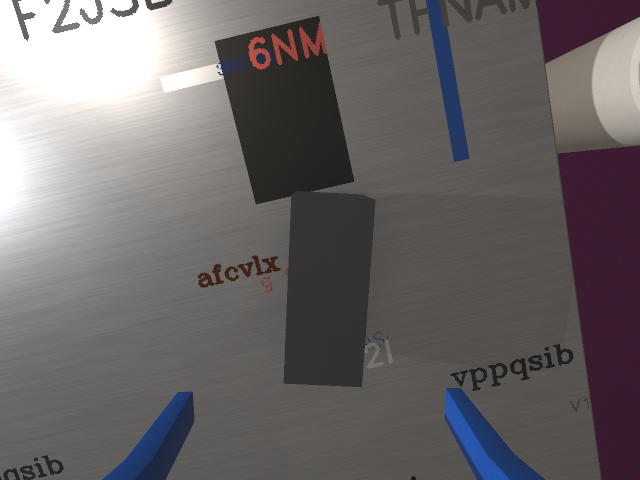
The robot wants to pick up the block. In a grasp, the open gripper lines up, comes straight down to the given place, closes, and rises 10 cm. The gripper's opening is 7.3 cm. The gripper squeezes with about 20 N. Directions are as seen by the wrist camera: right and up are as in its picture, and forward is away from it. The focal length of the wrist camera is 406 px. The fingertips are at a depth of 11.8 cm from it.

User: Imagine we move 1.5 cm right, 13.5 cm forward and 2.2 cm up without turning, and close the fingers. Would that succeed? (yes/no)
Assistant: yes

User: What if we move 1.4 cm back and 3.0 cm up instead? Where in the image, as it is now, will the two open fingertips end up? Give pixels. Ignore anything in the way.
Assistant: (176, 310) and (462, 307)

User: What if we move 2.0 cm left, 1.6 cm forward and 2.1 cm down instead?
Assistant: (149, 451) and (369, 448)

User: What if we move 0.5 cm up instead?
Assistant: (193, 391) and (444, 388)
